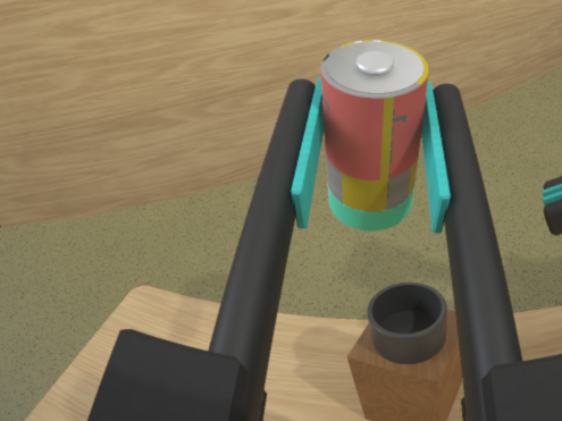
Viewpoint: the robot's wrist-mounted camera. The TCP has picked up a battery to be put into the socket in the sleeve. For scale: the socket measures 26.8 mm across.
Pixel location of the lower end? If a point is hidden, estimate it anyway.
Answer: (370, 198)
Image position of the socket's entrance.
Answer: (406, 308)
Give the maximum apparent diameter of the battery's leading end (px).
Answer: 83 px
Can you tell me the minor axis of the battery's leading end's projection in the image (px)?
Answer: 62 px
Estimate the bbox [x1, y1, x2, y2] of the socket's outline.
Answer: [371, 284, 441, 333]
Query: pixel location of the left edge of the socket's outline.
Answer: (371, 311)
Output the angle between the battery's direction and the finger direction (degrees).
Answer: 90°
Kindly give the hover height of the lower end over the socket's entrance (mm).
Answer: 56.5 mm
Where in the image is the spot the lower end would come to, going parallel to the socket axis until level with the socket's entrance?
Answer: (385, 311)
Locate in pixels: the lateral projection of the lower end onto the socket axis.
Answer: (396, 195)
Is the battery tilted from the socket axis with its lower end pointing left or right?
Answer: left
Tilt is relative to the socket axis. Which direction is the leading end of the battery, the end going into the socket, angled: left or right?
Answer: left
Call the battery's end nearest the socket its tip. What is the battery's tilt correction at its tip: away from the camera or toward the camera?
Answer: The tip needs 16° toward the camera.
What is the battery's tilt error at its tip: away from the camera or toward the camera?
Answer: The tip is off by 16° away from the camera.
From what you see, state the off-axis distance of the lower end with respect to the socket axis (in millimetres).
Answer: 8.1 mm
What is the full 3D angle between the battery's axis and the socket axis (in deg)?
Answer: 17°
